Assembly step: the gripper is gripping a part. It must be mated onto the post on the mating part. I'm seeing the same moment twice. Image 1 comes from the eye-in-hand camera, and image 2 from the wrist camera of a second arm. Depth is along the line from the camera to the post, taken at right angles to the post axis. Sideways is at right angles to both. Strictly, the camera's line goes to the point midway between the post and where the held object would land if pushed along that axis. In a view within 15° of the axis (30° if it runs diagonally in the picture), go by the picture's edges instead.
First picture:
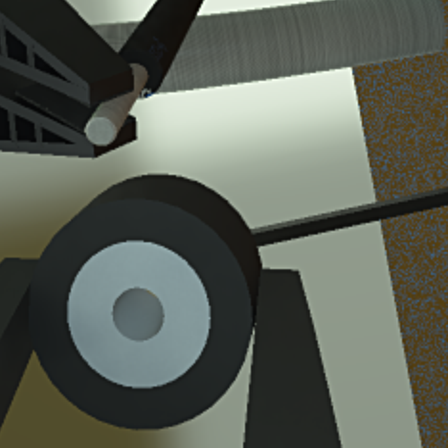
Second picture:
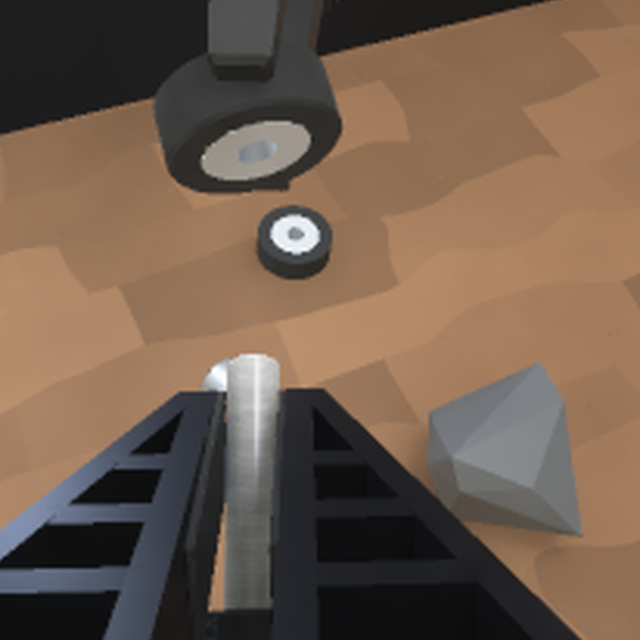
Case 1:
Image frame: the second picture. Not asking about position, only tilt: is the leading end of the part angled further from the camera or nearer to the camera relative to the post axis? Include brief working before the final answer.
Leading end at (256, 152)
10 mm back along its center line: (243, 105)
If it were straight, that would be at (256, 106)
The difference has a component of 1.6 px nearer to the camera
At about 3.1 px/mm, that's 1.6 / 3.1 = 0.5 mm
Its back end leans asin(0.5 / 10) = 3° that way, so its leading end points further from the camera
Answer: further
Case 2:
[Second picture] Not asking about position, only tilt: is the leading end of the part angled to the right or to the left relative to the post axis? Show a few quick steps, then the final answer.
Leading end at (256, 152)
10 mm back along its center line: (243, 105)
If it were straight, that would be at (256, 106)
The difference has a component of 13.2 px to the left
At about 5.43 px/mm, that's 13.2 / 5.43 = 2.4 mm
Its back end leans asin(2.4 / 10) = 14° that way, so its leading end points to the right
Answer: right
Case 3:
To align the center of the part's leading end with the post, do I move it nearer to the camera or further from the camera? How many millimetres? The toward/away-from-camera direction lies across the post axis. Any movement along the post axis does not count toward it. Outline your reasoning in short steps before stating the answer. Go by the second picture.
The second picture: leading end at (256, 152), post at (253, 362)
The first picture: leading end at (162, 274), post at (100, 132)
Let g be the gap along the axis, d the offset away from the second picture's camera, and s the offset to the right in the second picture
s ≈ 0.4 mm
In the second picture it looks 37.8 mm out along the axis: 0.94 g - 0.34 d = 37.8
In the first picture it looks 20.3 mm across the axis (right is positive): 0.81 d + 0.59 s = 20.3
Solving: g = 49.2 mm, d = 24.8 mm
Answer: nearer, 24.8 mm
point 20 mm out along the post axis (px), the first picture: (71, 179)
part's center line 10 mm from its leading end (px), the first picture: (143, 305)
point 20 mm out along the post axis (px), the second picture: (253, 233)
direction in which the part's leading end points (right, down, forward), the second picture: [0.26, 0.90, -0.34]
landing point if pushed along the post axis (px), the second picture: (256, 414)
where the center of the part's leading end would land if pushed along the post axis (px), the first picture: (207, 128)
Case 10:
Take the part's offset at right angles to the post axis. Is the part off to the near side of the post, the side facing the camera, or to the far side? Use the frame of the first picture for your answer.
near
